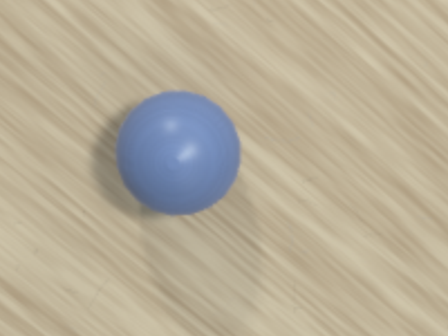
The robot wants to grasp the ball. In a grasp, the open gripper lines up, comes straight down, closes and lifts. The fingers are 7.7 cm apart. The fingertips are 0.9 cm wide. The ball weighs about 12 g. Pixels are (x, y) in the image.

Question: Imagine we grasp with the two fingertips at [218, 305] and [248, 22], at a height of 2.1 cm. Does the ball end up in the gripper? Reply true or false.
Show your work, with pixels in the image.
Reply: Way in: clear.
The fingers overlap it by 0.9 cm from their tips.
They only catch its edge, so the first finger pushes it aside.
Answer: false
